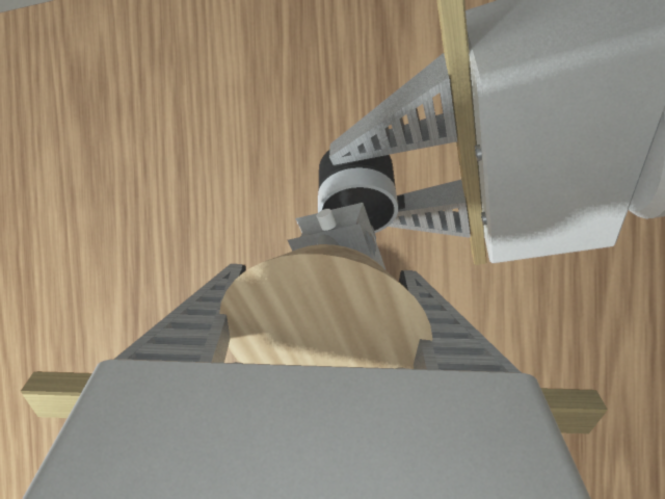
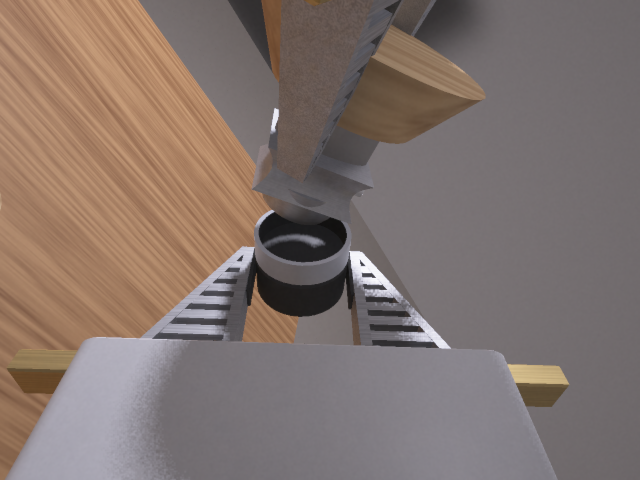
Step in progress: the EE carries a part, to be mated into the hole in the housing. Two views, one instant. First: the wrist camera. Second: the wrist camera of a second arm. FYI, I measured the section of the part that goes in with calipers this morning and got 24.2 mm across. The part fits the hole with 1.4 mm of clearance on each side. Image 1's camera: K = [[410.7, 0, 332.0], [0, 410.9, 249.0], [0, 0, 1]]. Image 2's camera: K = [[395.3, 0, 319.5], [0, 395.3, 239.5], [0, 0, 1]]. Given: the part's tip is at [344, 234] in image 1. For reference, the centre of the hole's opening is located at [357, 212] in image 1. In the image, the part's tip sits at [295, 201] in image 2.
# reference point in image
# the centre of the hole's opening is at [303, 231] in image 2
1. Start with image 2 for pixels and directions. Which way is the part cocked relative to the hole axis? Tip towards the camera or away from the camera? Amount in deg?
1° towards
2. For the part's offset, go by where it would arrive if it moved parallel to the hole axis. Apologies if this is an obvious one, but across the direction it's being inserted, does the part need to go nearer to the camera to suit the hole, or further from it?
nearer
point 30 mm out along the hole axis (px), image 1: [361, 282]
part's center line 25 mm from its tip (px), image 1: [335, 277]
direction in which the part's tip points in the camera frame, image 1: [0.13, -0.59, 0.80]
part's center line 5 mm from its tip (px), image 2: [301, 188]
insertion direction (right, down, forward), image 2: [-0.06, 0.76, 0.65]
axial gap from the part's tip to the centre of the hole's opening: 6.6 mm
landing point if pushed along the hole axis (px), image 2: [294, 218]
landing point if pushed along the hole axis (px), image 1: [343, 220]
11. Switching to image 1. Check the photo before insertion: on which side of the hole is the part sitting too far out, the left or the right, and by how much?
The left, 5.4 mm
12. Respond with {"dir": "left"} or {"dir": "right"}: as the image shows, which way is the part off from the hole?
{"dir": "left"}
